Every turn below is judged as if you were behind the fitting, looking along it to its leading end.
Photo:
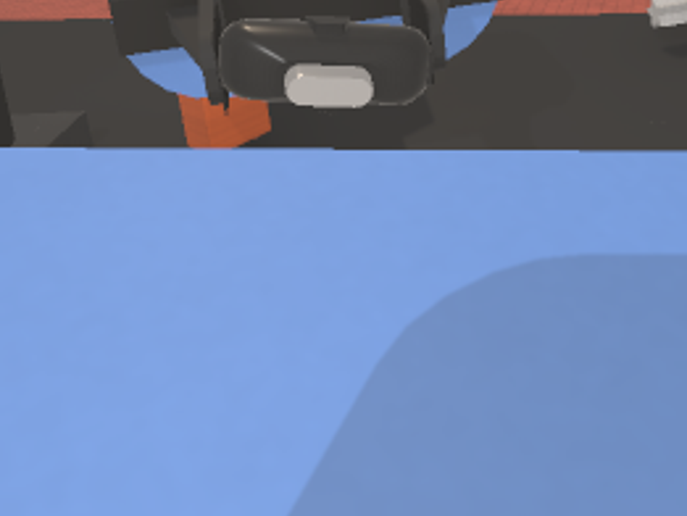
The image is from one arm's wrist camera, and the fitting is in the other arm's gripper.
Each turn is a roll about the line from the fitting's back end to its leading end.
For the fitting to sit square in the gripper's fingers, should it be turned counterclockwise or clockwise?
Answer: clockwise
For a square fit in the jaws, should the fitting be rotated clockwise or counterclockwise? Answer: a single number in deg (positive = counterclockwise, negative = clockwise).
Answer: -10.9
